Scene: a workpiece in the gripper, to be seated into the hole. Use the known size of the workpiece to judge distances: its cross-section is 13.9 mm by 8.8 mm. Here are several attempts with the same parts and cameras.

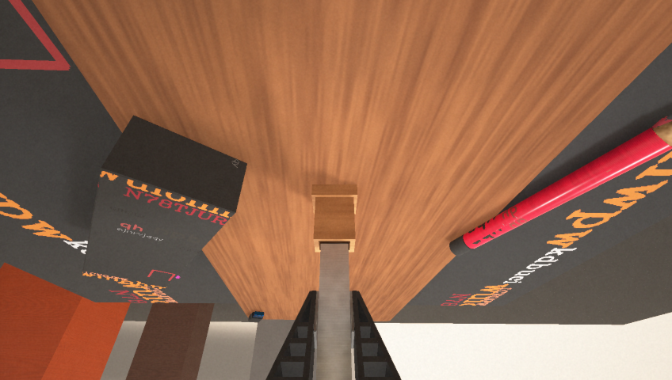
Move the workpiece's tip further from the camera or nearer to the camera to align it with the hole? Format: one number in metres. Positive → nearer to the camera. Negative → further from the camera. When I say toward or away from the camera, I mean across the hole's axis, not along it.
0.0000
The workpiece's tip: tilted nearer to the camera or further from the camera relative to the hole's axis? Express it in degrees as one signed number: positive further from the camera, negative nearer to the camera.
0
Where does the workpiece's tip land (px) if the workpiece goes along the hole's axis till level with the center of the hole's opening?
(334, 245)

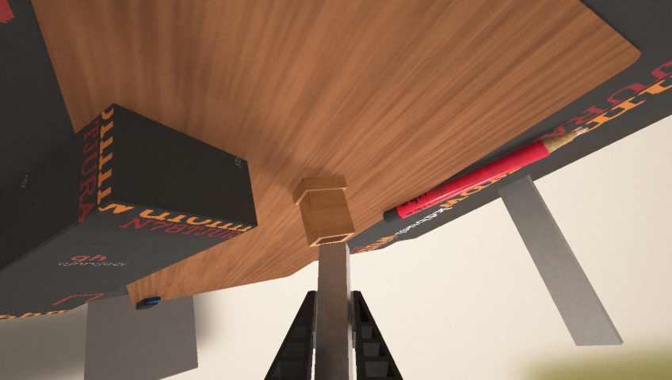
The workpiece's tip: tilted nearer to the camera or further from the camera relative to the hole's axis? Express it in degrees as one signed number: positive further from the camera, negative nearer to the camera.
+15
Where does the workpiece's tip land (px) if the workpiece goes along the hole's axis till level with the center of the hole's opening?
(332, 238)

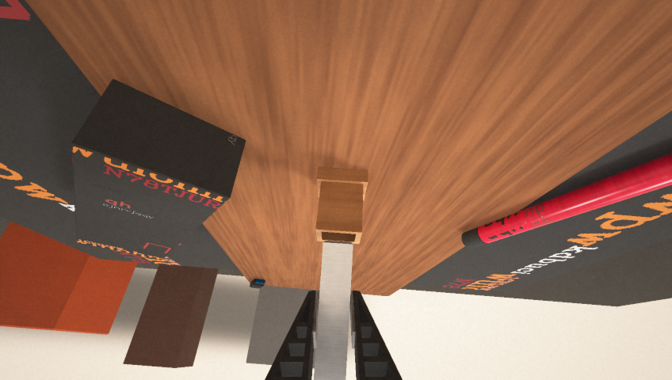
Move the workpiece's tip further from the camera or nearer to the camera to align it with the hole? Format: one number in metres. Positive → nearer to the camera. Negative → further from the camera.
+0.0022
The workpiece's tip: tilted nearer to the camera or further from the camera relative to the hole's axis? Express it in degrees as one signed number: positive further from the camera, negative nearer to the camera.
-21
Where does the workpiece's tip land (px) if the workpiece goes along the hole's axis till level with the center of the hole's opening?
(338, 238)

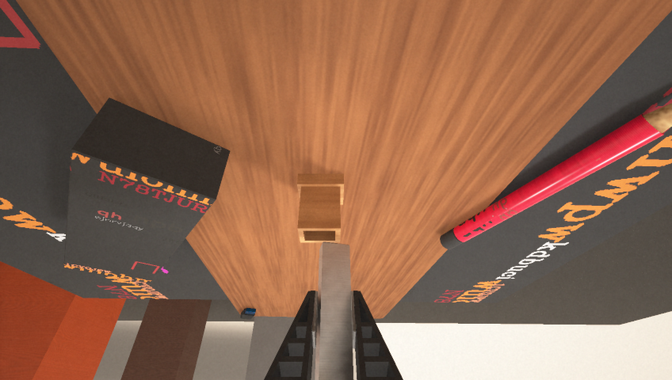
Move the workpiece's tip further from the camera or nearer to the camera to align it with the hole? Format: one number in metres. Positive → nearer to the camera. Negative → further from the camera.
+0.0059
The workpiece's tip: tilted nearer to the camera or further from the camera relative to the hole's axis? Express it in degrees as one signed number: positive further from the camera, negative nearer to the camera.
0
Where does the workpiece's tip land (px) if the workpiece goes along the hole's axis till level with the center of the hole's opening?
(334, 241)

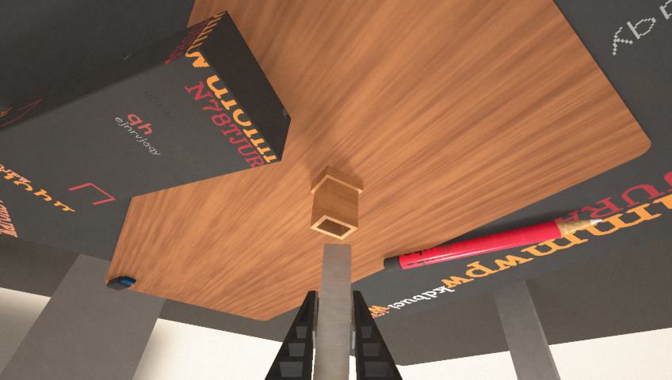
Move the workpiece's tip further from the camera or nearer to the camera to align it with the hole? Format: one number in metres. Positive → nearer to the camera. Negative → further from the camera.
+0.0016
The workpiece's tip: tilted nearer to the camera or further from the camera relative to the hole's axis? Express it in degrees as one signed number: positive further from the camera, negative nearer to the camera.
0
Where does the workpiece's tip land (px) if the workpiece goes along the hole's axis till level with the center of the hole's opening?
(338, 229)

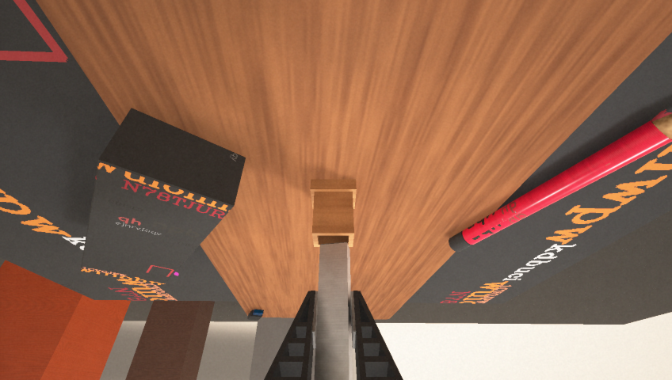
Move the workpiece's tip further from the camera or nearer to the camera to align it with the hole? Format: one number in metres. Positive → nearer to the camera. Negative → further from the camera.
+0.0019
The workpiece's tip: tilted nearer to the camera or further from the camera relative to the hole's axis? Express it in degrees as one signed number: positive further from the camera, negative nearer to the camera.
0
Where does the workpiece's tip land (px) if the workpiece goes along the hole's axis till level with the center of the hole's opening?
(335, 241)

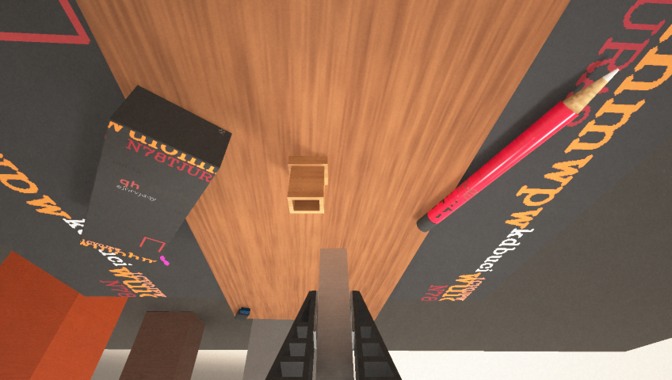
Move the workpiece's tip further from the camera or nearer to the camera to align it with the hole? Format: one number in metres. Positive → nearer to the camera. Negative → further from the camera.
+0.0014
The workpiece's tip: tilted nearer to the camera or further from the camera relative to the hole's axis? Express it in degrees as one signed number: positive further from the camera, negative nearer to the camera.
+10
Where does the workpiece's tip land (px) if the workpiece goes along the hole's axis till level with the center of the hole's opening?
(333, 207)

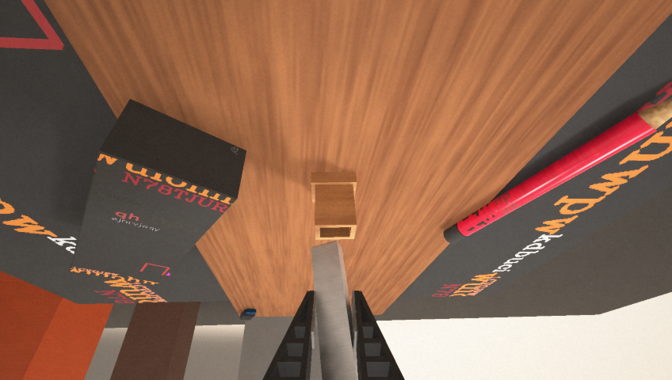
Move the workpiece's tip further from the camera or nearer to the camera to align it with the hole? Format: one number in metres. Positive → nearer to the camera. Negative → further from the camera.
+0.0036
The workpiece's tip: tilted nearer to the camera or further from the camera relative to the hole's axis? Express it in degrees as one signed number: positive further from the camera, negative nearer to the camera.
0
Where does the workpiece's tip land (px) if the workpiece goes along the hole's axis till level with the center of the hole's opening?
(326, 236)
